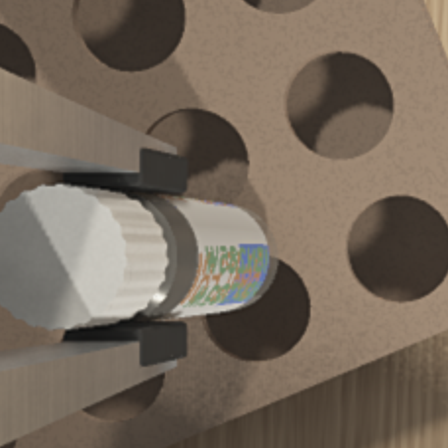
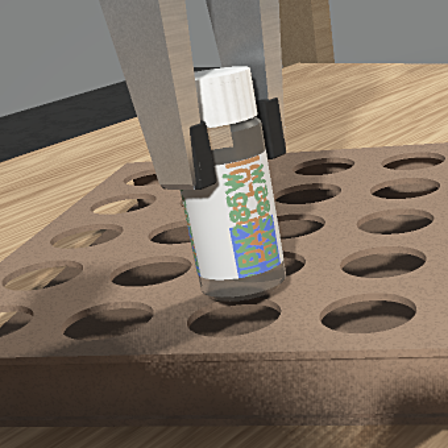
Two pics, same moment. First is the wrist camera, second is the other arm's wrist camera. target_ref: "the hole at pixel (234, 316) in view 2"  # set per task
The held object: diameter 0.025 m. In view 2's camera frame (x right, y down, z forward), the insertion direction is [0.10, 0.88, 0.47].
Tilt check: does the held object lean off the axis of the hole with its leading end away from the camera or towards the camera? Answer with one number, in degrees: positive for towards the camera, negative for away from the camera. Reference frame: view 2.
4
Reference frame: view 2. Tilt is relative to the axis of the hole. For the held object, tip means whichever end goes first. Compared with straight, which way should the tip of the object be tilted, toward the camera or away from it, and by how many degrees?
Away from the camera, 4°
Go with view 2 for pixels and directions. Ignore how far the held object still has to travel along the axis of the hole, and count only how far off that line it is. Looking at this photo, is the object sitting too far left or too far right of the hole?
It's sitting too far right.
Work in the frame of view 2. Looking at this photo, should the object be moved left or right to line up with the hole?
It should be moved left.
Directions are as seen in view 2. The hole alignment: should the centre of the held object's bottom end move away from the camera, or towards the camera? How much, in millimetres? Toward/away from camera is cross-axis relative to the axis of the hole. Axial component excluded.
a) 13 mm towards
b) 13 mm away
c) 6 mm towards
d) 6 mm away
a
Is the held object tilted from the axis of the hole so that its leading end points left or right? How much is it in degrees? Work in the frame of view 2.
1° right
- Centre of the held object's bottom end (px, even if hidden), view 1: (229, 257)
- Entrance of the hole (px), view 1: (255, 308)
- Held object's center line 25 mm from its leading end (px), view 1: (172, 257)
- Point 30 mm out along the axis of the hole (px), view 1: (199, 322)
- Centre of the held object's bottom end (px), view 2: (244, 288)
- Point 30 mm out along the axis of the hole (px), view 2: (216, 212)
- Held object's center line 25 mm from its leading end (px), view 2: (229, 203)
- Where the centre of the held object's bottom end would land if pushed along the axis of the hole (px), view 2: (246, 297)
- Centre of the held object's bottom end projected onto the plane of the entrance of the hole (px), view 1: (234, 256)
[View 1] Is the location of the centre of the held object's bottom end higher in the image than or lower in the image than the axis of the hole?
Higher
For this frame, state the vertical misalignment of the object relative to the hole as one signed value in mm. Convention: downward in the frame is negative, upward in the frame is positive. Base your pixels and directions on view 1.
+13 mm
